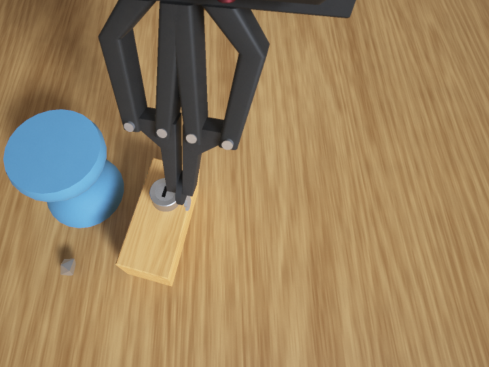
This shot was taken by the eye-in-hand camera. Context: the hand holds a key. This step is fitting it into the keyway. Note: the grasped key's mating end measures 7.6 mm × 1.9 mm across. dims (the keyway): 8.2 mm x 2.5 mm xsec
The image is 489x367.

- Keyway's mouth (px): (164,191)
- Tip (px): (188,207)
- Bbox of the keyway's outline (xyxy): [161, 185, 168, 197]
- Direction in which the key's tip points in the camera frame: [0.11, 0.39, 0.91]
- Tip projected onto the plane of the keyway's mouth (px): (188,212)
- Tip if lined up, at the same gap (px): (163,185)
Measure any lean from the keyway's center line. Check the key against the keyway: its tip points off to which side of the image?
Right
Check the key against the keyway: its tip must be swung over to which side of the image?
Left
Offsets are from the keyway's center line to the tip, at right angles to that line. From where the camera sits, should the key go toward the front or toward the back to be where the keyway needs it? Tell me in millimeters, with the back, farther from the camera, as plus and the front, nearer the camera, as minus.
+16.3 mm
